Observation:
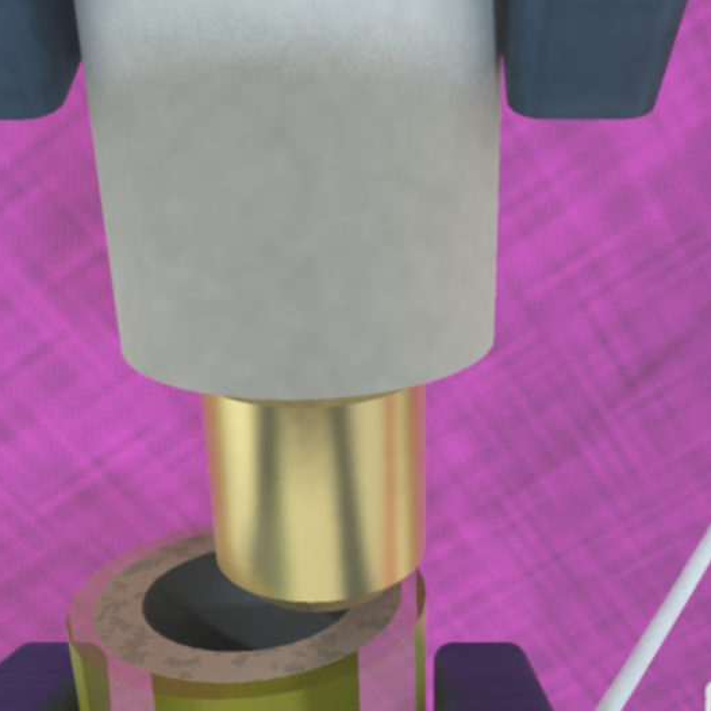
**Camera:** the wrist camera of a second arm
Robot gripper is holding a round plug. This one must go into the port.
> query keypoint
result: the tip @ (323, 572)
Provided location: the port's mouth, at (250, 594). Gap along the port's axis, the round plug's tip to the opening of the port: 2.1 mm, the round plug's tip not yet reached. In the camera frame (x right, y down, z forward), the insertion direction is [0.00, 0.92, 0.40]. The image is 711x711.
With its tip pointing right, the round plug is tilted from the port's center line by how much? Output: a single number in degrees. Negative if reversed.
0

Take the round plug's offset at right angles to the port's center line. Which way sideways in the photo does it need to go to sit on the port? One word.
left

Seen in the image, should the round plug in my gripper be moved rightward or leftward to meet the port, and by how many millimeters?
Leftward, 4.2 mm

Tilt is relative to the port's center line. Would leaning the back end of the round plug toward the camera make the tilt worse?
Yes

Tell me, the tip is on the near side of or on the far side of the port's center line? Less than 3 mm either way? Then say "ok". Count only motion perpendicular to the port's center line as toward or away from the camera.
ok

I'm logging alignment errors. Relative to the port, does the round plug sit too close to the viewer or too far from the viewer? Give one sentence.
It sits too close to the viewer.

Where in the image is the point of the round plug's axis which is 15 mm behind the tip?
(310, 314)

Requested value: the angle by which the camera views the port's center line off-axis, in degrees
60 degrees

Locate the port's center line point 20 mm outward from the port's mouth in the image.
(222, 250)

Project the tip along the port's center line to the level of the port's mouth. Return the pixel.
(324, 605)

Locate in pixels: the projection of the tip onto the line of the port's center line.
(248, 562)

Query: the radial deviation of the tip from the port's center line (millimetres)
4.6 mm
